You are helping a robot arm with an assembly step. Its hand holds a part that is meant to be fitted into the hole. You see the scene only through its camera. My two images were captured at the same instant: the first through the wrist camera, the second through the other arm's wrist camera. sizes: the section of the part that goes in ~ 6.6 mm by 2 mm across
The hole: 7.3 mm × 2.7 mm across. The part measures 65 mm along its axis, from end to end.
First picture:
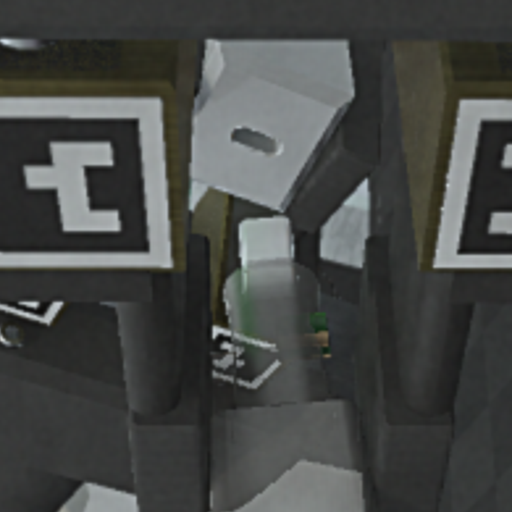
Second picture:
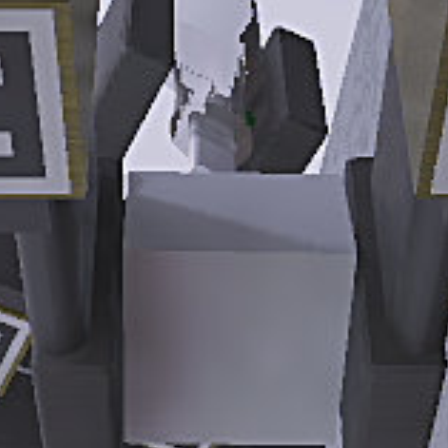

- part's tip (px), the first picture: (264, 224)
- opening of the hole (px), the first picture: (257, 142)
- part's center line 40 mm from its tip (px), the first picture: (287, 454)
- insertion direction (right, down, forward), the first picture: [-0.03, -0.74, 0.67]
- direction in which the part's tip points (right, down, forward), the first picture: [-0.06, -0.70, 0.71]
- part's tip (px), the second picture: (213, 180)
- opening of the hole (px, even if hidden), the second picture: (236, 259)
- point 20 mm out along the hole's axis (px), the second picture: (231, 163)
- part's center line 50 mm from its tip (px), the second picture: (207, 33)
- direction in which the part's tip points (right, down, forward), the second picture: [0.01, 0.55, -0.84]
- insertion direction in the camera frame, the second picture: [0.01, 0.60, -0.80]
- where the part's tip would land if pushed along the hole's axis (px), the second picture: (217, 296)
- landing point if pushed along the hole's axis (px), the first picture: (259, 112)
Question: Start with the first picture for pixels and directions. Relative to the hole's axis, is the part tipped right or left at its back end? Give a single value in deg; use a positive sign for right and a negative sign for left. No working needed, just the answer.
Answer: 2
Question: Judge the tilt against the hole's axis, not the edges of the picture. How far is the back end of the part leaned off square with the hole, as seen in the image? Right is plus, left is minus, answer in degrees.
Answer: 2°
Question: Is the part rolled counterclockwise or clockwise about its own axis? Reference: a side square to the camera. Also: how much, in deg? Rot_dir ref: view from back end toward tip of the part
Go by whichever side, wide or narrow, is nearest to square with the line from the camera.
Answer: clockwise, 1 degree
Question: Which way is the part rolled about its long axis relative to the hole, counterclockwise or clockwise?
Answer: counterclockwise
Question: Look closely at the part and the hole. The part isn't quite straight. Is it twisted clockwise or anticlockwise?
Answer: anticlockwise
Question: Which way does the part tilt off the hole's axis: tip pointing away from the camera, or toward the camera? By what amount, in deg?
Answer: away, 3 degrees
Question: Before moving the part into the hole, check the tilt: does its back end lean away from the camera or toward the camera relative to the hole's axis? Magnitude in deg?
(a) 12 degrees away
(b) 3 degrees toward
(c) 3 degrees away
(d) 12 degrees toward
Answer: b
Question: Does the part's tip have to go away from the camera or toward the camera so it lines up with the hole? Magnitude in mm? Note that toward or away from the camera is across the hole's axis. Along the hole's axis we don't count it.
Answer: away, 5.0 mm
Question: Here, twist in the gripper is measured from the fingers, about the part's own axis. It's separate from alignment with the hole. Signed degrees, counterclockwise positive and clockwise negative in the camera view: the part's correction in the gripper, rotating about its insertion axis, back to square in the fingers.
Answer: -4°
